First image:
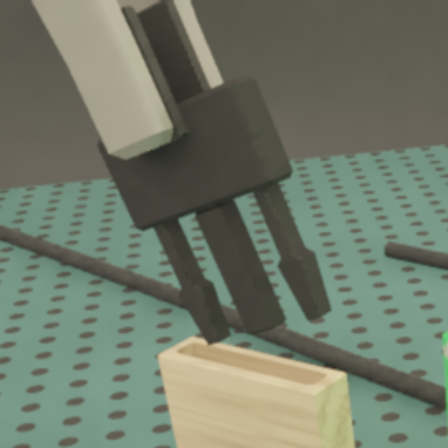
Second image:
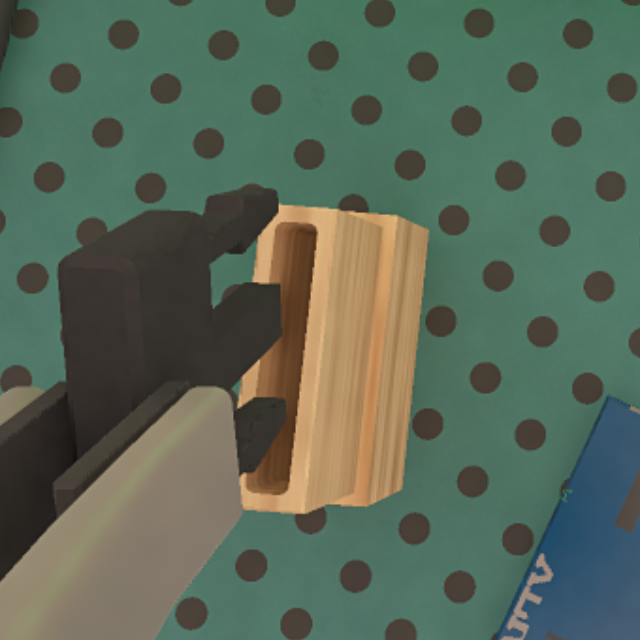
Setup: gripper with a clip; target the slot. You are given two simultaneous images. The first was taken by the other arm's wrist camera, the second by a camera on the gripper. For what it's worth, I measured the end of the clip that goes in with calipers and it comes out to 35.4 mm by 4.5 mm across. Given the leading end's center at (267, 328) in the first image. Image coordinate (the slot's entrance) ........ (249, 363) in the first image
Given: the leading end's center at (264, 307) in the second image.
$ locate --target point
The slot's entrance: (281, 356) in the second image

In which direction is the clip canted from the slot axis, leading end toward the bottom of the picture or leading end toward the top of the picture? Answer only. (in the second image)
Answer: up

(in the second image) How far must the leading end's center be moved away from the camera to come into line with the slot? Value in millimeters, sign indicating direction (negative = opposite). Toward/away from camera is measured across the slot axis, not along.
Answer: 0

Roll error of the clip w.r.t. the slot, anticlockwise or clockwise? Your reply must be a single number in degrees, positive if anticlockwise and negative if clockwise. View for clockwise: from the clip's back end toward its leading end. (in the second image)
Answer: 2

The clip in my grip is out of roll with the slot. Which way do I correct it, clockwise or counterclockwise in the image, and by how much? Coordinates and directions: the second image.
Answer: Clockwise, by 2°.

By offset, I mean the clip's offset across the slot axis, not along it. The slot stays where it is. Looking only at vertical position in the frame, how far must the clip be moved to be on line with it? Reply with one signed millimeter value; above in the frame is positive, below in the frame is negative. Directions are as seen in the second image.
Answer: -6 mm

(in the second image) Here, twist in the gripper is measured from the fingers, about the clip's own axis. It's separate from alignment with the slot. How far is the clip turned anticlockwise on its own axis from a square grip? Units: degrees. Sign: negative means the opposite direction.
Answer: -3
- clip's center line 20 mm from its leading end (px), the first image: (225, 232)
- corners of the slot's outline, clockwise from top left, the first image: (173, 352), (192, 341), (329, 374), (311, 386)
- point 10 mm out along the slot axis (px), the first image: (242, 317)
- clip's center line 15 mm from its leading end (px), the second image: (221, 348)
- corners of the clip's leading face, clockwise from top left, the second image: (241, 187), (277, 188), (286, 422), (252, 421)
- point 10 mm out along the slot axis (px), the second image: (257, 357)
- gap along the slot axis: 9 mm
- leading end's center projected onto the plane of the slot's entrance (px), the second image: (286, 310)
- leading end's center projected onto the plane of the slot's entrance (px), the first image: (274, 368)
